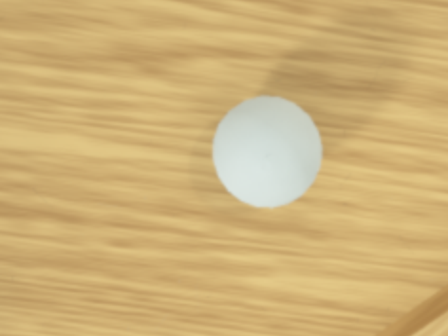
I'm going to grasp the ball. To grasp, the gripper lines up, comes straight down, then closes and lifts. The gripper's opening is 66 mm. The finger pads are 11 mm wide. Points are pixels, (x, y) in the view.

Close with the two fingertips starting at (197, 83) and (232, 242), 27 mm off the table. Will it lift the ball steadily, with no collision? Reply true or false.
false
